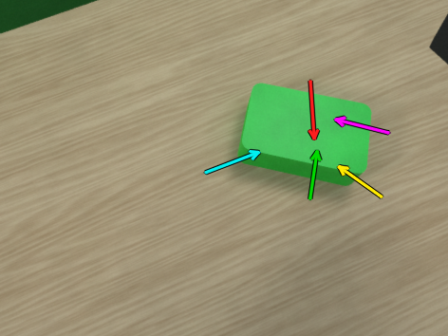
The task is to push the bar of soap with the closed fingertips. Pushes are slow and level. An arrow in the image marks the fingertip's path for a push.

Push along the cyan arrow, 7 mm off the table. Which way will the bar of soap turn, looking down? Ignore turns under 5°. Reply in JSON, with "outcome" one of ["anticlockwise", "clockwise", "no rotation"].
{"outcome": "no rotation"}
